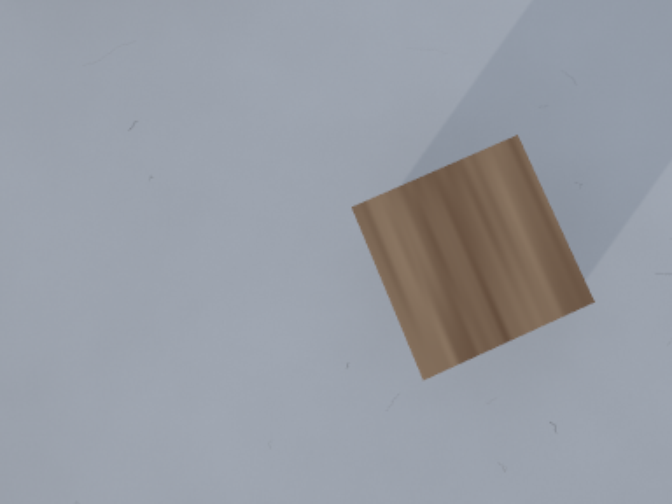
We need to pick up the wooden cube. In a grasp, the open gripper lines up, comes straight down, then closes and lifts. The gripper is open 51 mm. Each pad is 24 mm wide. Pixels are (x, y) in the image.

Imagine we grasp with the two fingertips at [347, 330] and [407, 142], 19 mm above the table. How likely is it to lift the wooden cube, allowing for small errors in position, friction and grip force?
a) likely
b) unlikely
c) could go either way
b
